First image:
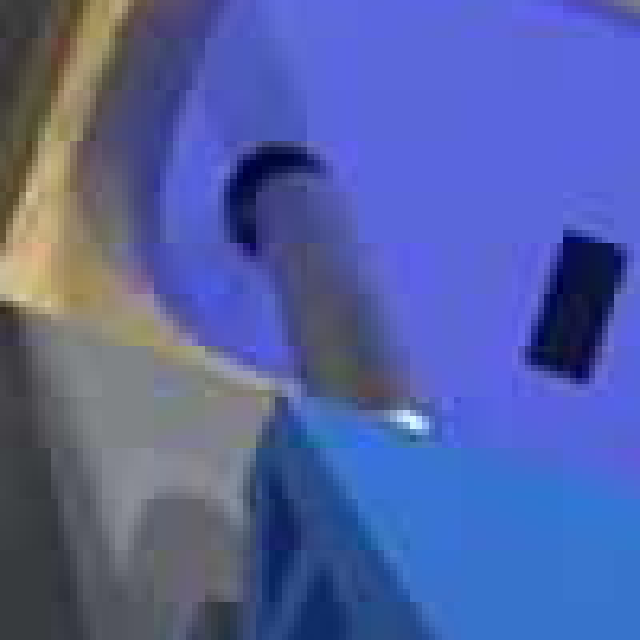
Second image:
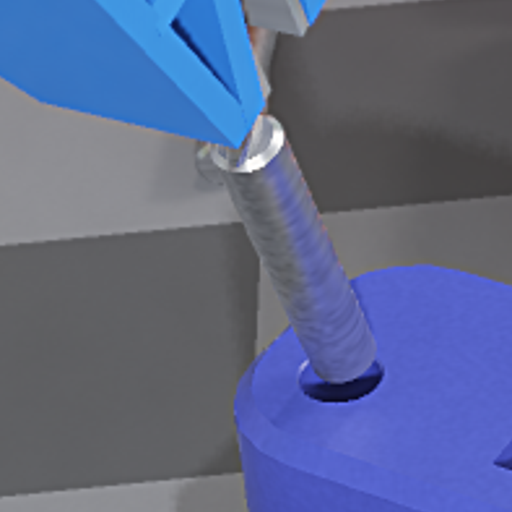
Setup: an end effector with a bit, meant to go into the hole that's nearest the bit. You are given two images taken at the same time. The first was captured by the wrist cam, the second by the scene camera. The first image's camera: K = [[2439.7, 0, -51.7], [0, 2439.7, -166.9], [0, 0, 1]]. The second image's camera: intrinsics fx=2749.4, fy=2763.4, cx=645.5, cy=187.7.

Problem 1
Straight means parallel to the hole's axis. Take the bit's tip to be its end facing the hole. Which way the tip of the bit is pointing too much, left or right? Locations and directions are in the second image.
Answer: It points too much to the right.
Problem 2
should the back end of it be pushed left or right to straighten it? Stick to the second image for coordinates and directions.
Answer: right
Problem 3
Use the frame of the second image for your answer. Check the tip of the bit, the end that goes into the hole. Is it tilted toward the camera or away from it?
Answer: Away from it
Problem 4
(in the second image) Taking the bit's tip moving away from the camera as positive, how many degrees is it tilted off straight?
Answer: 17°
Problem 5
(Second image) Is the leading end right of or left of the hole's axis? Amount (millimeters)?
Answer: right, 0.5 mm
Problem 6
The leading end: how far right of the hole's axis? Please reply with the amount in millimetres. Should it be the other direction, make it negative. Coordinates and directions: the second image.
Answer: 0.5
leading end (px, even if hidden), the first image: [299, 209]
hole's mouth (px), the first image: [281, 203]
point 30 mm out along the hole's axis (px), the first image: [434, 264]
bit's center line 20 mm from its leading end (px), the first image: [354, 376]
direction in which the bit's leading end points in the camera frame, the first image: [0.00, -0.27, 0.96]
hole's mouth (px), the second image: [340, 374]
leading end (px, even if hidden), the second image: [344, 357]
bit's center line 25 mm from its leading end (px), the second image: [259, 170]
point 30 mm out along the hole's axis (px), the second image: [305, 61]
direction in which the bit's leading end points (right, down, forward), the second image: [0.17, 0.60, 0.78]
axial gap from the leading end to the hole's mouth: 1.9 mm
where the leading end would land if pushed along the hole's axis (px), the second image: [346, 376]
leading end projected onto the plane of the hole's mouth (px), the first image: [291, 205]
